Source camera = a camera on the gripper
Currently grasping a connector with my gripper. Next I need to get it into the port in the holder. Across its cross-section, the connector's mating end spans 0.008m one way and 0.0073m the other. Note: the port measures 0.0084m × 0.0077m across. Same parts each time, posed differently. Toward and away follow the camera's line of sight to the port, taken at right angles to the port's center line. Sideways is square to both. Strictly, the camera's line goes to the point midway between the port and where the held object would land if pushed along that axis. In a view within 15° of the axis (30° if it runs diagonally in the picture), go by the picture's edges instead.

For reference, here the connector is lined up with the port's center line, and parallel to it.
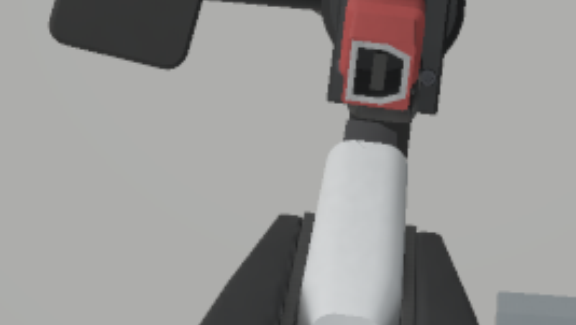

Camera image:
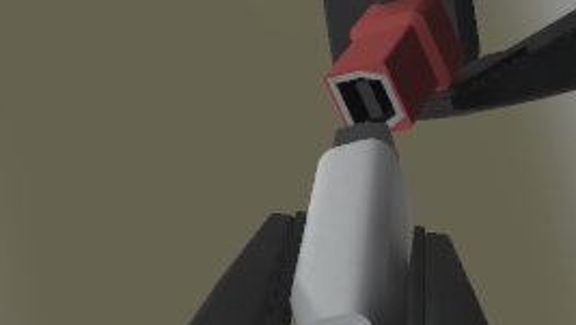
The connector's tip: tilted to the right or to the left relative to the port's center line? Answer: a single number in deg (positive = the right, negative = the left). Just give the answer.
-11
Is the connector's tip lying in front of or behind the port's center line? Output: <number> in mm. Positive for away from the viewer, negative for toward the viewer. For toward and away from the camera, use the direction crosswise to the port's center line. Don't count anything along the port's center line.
-4
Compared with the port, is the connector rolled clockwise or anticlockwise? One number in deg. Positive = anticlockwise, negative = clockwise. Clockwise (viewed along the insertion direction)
-6
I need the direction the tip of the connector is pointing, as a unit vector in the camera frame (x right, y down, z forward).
[0.04, -0.22, 0.97]
